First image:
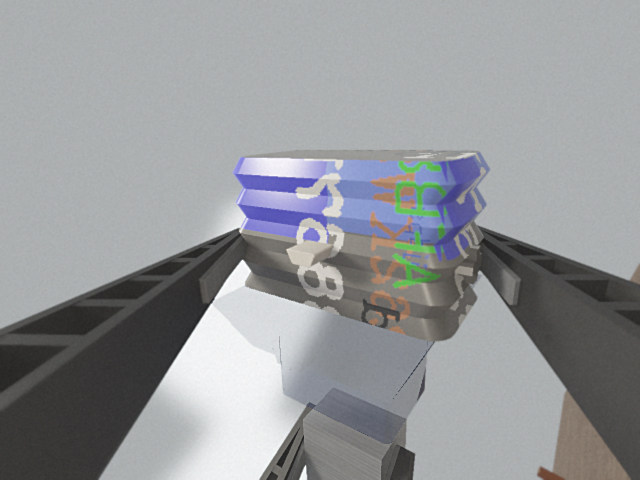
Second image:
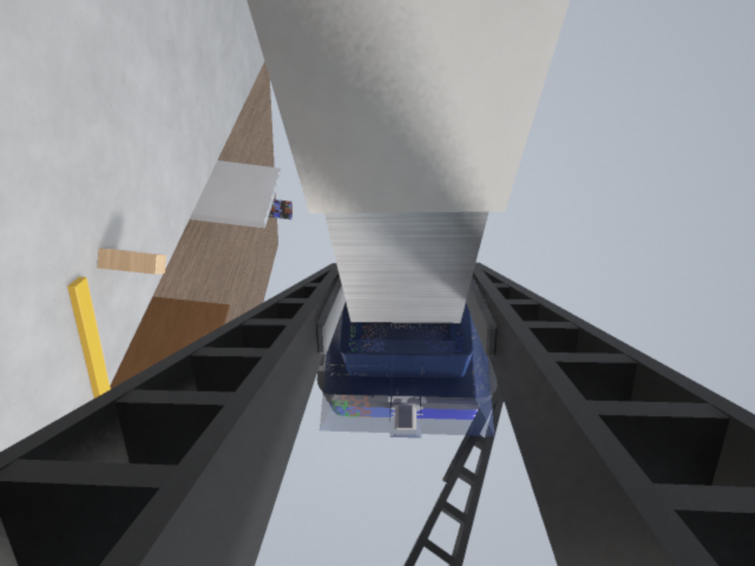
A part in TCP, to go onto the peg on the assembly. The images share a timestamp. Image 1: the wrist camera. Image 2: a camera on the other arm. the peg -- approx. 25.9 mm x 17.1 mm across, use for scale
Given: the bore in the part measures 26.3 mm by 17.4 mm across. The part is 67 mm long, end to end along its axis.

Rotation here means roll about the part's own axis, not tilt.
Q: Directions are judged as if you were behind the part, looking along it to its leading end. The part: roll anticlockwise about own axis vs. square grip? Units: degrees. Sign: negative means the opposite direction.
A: -30
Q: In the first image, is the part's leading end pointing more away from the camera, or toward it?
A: away
